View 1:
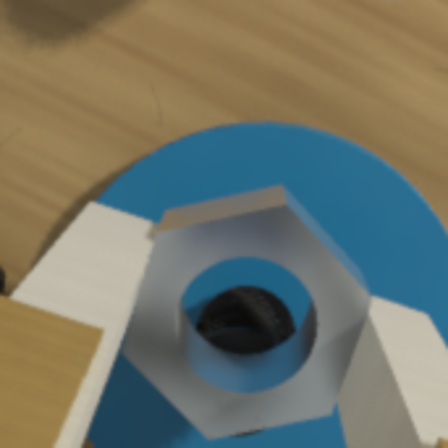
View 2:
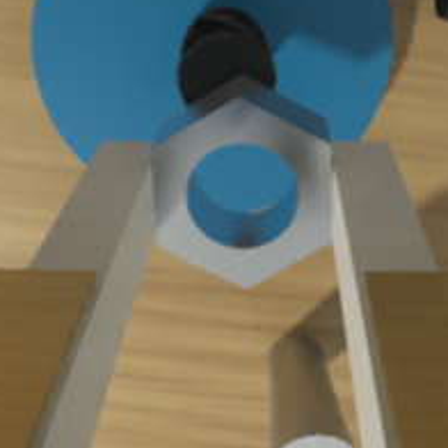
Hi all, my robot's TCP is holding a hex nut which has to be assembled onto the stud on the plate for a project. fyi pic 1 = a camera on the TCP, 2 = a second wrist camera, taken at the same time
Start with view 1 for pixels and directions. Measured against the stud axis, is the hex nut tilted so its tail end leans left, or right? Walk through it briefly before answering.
Leading end at (246, 294)
10 mm back along its center line: (246, 312)
If it were straight, that would be at (241, 310)
The difference has a component of 4.6 px right
At about 6.71 px/mm, that's 4.6 / 6.71 = 0.7 mm
Its tail end leans asin(0.7 / 10) = 4° that way, so its leading end points left
=> Right
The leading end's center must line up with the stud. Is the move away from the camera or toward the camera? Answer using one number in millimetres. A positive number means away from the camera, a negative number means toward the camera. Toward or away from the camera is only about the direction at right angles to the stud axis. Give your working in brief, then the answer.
View 1: leading end at (246, 294), stud at (234, 384)
View 2: leading end at (245, 165), stud at (226, 81)
Let g be the gap along the axis, d the offset away from view 1's camera, and s the offset to the right in view 1
s ≈ -1.7 mm
In view 1 it looks -14.4 mm out along the axis: 0.34 g + 0.94 d + 0.01 s = -14.4
In view 2 it looks 16.6 mm out along the axis: 0.25 g - 0.97 d + 0.05 s = 16.6
Solving: g = 3.1 mm, d = -16.4 mm
=> 16.4
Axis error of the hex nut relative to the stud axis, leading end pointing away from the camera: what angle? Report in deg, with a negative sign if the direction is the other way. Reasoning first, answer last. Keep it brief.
If it were straight, the hex nut would be seen about 15° from end-on
It's seen about 16° from end-on
Its tail end leans 16 - 15 = 1° away from the camera, so its leading end points toward the camera
=> -1
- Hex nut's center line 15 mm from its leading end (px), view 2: (242, 193)
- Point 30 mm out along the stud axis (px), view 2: (229, 127)
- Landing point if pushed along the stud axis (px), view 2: (244, 159)
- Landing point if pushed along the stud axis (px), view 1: (247, 289)
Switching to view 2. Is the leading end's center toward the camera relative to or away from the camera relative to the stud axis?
Away
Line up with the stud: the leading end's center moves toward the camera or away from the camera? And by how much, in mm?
Toward, 16.4 mm
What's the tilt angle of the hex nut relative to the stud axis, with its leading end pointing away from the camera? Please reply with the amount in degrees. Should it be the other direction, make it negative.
0
